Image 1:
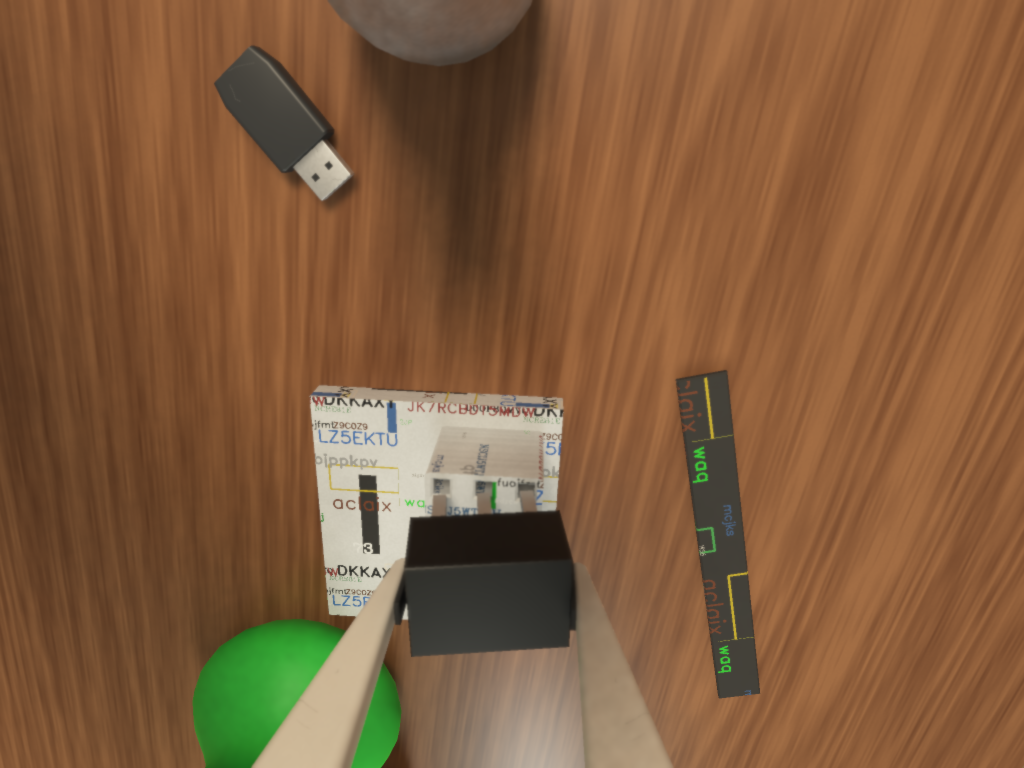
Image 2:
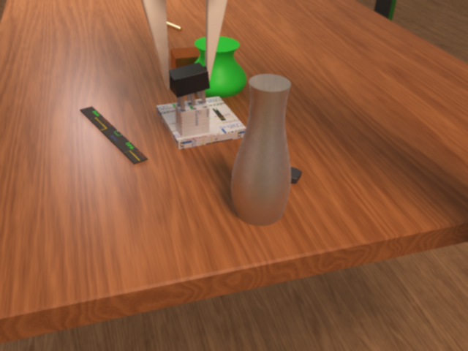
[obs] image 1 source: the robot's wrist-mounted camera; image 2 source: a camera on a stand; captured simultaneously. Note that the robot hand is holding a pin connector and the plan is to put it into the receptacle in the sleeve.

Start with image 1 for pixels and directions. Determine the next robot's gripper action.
Swing the pin connector's back end 7.1° left, pivoting on its leading end. Turn it 2.3° clockwise, as seen from its back end. Shift the pin connector 0.6 mm left. Then slide it straight in.

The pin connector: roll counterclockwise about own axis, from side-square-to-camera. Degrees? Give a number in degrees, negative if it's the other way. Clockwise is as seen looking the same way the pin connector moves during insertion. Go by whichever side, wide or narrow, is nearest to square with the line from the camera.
-2.1
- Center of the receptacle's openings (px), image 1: x=483, y=508
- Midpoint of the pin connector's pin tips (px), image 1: x=483, y=516
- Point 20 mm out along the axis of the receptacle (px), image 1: x=476, y=551
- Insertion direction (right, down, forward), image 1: [0.05, -0.37, 0.93]
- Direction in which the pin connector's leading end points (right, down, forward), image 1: [-0.08, -0.37, 0.93]
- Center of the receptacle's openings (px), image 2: x=192, y=105
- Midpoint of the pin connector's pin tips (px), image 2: x=191, y=102
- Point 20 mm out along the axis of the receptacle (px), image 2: x=191, y=88
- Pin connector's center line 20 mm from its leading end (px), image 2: x=189, y=86
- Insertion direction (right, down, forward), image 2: [-0.04, 0.81, 0.58]
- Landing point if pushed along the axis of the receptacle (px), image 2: x=191, y=105
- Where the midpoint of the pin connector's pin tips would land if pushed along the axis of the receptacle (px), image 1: x=485, y=508

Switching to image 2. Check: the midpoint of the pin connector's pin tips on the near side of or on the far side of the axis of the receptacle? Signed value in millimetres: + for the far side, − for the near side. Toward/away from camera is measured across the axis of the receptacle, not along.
0.0

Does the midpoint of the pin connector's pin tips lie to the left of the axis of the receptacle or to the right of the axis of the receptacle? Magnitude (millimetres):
0.6 mm left

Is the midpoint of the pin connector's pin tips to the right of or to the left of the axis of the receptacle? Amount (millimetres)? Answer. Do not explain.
0.6 mm left
